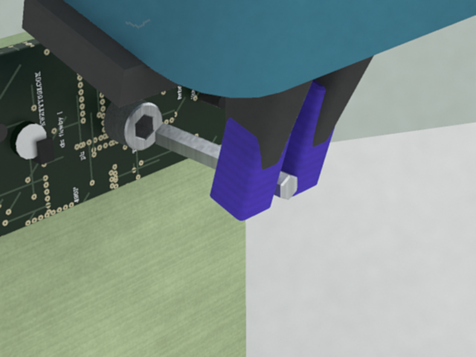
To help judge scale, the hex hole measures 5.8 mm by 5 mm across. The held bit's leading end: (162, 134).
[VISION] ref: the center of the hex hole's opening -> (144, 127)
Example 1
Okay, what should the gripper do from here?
It's lined up and straight, so push it straight in.
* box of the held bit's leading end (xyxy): [153, 122, 170, 145]
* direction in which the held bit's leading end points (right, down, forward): [-0.71, -0.31, 0.63]
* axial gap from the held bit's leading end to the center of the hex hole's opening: 5.7 mm
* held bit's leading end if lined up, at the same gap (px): (162, 134)
